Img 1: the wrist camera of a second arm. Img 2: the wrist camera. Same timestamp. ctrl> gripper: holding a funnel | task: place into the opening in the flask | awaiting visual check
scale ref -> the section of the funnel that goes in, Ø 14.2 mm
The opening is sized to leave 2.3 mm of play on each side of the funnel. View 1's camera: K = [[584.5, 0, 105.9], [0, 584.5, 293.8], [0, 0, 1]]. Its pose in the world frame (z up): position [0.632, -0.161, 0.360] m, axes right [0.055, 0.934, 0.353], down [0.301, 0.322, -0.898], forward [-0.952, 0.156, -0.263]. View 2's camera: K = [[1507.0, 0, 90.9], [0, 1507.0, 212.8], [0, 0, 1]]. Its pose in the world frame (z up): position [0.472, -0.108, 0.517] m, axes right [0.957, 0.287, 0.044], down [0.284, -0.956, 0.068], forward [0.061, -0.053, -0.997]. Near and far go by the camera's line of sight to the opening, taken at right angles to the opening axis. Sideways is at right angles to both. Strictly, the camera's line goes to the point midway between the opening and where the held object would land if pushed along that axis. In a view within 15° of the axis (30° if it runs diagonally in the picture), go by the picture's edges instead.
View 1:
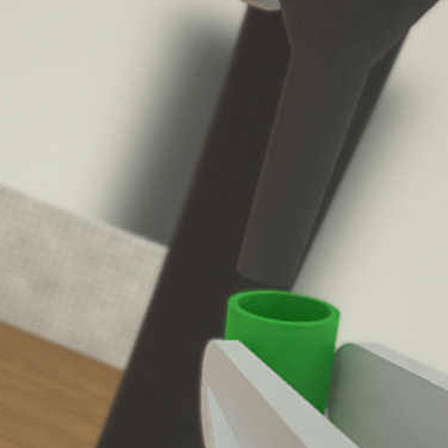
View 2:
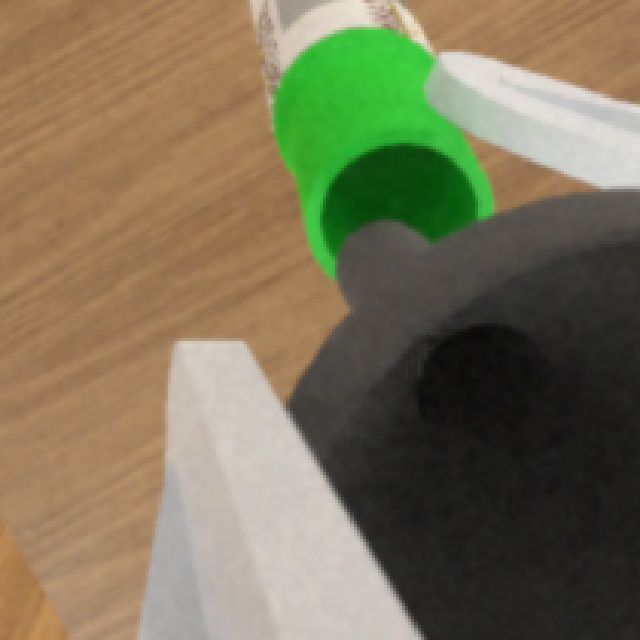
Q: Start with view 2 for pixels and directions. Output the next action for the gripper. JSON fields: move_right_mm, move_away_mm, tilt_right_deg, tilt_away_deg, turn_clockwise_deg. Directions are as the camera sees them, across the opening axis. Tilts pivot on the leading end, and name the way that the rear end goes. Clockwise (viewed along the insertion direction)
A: {"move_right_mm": 3.6, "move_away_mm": -2.9, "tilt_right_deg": -8, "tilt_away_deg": 7, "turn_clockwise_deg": 0}
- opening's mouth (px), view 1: x=283, y=306
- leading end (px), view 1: x=263, y=276
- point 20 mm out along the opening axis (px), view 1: x=295, y=210
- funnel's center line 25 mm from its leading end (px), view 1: x=301, y=155
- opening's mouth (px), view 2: x=399, y=217
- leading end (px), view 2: x=383, y=268
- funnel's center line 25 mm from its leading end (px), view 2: x=436, y=332
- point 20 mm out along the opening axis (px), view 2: x=424, y=287
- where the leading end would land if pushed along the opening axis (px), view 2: x=377, y=247
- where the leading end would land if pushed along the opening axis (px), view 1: x=260, y=304
